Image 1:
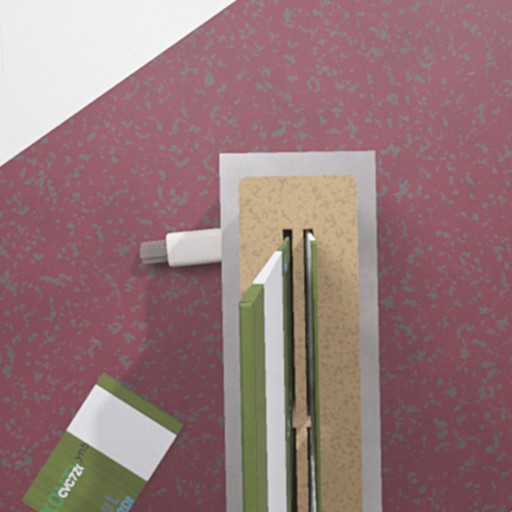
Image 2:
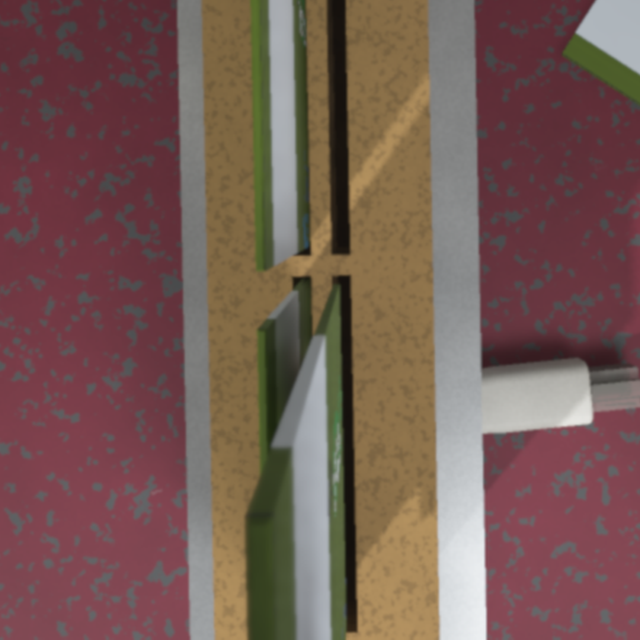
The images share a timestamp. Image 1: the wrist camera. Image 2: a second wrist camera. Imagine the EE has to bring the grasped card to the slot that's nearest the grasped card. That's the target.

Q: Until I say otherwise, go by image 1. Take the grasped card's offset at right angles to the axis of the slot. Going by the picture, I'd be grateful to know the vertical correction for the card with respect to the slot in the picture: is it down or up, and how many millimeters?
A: Up, 0.8 mm
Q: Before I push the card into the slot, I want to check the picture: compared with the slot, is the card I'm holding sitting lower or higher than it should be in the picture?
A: lower
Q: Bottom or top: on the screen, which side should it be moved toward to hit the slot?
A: top
